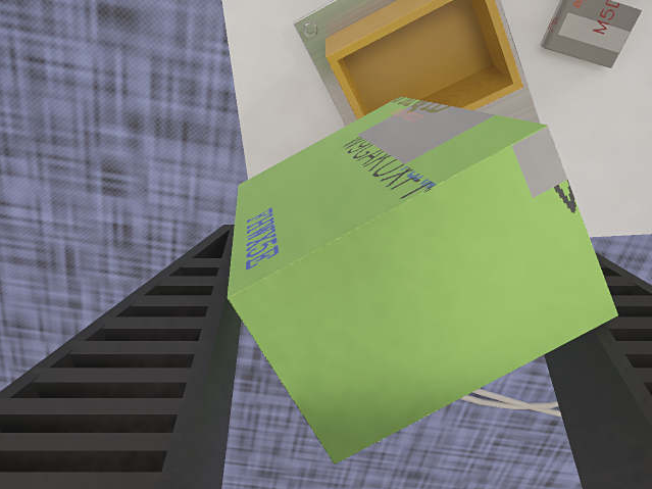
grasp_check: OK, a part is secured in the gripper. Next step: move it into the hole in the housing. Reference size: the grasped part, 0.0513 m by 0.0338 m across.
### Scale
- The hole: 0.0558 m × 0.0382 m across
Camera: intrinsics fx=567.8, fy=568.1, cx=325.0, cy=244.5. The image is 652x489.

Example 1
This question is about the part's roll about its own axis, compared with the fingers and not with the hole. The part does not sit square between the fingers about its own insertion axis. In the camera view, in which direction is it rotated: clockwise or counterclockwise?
Counterclockwise
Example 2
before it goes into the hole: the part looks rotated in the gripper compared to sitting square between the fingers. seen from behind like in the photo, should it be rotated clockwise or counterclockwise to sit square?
clockwise
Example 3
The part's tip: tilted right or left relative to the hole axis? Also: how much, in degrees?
11 degrees left
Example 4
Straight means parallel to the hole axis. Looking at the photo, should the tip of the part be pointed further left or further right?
It should be pointed further right.
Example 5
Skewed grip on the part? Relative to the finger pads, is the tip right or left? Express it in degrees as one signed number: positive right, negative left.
-7
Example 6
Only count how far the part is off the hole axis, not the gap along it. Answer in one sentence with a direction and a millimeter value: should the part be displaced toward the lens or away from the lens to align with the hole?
It should be displaced 6 mm toward the lens.
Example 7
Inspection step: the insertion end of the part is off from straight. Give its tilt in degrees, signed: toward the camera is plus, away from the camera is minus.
-11°
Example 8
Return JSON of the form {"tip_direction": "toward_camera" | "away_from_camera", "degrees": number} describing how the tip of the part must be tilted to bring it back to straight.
{"tip_direction": "toward_camera", "degrees": 11}
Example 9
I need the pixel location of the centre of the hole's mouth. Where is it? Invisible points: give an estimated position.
(426, 72)
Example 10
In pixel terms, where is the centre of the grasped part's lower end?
(346, 192)
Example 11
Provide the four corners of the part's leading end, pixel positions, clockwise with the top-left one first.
(238, 184), (400, 96), (447, 200), (295, 282)
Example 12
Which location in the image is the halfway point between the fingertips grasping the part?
(384, 244)
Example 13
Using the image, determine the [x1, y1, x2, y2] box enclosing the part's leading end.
[238, 96, 447, 282]
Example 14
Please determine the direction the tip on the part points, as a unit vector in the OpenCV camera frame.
[-0.13, -0.30, 0.95]
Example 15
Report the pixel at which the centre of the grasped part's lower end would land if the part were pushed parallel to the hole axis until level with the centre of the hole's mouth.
(340, 115)
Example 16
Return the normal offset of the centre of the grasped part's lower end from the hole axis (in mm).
36
